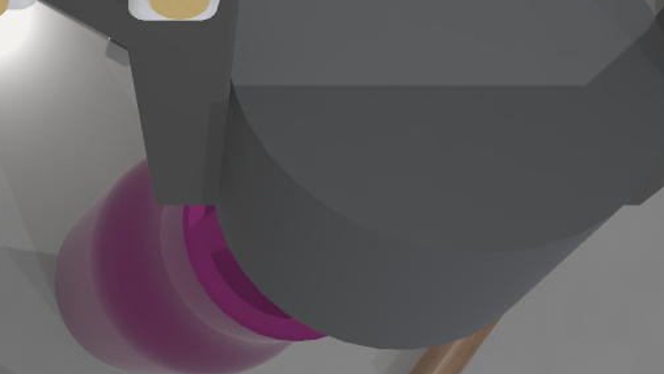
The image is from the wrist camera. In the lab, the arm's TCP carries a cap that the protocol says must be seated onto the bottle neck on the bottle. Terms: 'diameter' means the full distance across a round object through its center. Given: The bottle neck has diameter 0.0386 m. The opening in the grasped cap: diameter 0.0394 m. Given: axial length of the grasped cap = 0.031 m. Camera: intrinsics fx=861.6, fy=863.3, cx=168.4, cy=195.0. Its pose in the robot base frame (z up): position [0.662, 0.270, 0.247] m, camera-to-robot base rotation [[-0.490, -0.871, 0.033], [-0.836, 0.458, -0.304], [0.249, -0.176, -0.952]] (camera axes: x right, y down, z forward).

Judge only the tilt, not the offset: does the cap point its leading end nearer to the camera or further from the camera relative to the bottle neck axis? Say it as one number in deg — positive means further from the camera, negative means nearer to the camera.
7.6
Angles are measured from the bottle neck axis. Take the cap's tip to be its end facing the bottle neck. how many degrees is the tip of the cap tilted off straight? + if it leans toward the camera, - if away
-7.6°
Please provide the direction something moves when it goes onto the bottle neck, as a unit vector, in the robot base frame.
[0.00, 0.00, -1.00]
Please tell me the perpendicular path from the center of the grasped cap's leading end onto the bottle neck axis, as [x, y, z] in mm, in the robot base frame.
[-0.9, -1.4, 0.0]
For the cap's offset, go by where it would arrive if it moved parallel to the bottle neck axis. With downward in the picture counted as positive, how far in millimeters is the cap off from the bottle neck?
-0.7 mm
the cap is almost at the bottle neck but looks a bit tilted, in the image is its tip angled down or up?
its tip is angled down.
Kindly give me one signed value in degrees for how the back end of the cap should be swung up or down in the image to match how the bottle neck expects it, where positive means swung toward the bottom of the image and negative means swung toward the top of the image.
+19.8°
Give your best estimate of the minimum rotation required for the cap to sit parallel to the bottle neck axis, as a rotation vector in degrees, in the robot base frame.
[4, -21, 0]
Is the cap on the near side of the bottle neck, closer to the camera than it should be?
Yes
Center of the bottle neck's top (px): (294, 224)
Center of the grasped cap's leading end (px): (379, 187)
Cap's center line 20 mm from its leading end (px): (419, 105)
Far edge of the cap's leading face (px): (518, 127)
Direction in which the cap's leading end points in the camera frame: [0.00, 0.44, 0.90]
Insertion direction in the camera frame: [-0.25, 0.18, 0.95]
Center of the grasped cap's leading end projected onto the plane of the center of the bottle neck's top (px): (285, 223)
